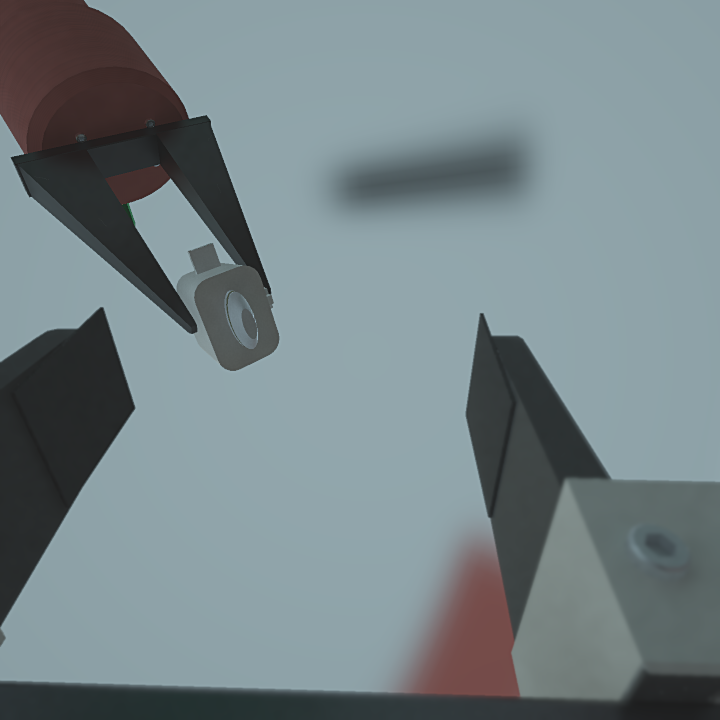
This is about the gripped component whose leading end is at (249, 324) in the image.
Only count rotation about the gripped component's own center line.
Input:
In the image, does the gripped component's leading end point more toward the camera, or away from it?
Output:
Toward
